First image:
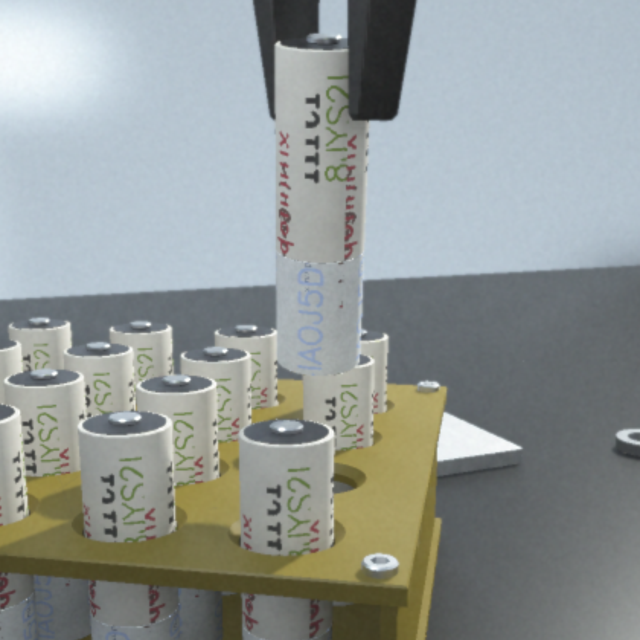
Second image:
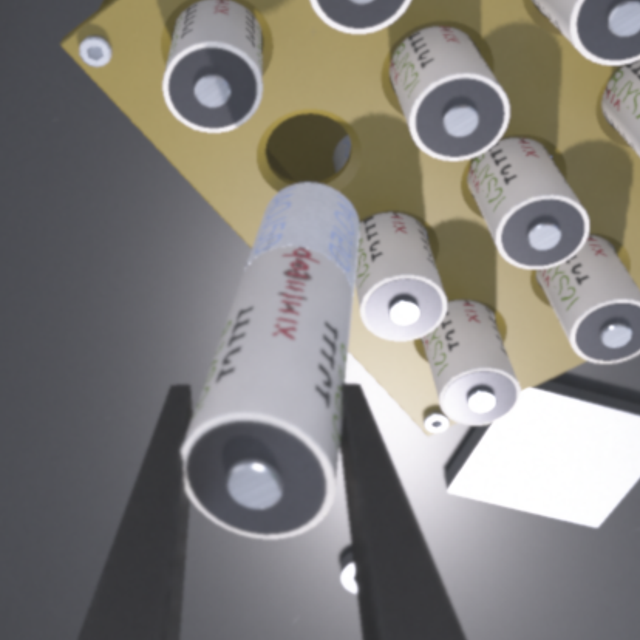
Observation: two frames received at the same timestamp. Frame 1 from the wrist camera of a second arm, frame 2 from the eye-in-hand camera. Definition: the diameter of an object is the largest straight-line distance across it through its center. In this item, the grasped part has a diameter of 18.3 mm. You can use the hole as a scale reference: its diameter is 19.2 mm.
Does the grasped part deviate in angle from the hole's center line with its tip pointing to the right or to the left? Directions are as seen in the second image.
Right
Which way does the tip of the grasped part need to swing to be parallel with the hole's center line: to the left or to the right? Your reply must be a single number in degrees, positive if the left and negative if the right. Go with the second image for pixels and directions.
8
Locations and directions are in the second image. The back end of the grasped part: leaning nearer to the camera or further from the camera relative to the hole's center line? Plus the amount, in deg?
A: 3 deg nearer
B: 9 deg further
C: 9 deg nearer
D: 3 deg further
C
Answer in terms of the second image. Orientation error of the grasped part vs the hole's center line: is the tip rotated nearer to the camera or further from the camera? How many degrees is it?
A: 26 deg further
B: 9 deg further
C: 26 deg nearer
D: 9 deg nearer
B
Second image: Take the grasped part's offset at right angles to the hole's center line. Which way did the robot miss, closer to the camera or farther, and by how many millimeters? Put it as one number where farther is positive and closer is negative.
-0.9 mm
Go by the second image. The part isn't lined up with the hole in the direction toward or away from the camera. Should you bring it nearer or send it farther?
Farther
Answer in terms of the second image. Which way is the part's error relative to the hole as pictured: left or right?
Left
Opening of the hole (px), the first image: (315,477)
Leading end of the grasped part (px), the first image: (318,359)
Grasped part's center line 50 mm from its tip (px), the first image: (322,125)
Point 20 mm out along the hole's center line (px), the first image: (316,392)
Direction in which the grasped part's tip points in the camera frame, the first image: [-0.01, 0.88, 0.48]
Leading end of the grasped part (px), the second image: (310,226)
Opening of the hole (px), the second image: (308,155)
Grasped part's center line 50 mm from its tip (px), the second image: (273,396)
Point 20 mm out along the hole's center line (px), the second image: (315,206)
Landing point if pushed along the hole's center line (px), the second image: (302,152)
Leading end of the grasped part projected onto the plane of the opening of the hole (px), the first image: (317,479)
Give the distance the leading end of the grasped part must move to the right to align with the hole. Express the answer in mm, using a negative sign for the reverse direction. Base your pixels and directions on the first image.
-0.4
